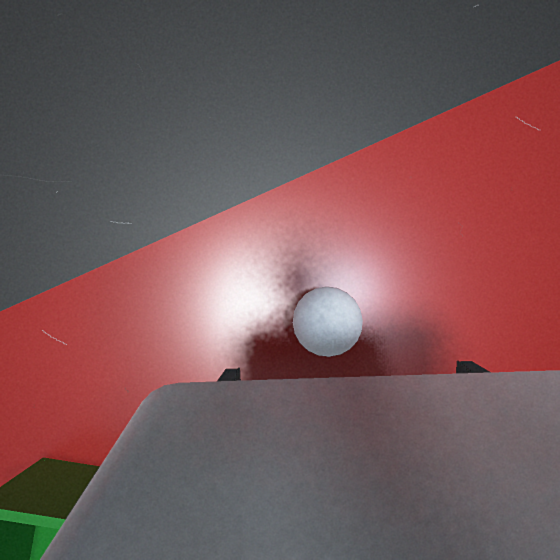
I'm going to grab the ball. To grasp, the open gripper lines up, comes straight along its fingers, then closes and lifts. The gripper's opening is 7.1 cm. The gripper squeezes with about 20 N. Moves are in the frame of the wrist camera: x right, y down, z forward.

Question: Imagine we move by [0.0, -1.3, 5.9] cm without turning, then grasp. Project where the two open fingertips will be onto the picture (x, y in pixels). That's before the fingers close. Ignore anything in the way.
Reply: [252, 319] and [398, 315]

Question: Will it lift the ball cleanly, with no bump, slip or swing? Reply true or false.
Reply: true

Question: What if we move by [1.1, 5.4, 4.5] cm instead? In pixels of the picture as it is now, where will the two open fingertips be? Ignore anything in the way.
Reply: [276, 473] and [434, 468]

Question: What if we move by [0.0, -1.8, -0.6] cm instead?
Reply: [238, 325] and [464, 318]

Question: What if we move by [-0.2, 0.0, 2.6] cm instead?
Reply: [241, 362] and [419, 356]
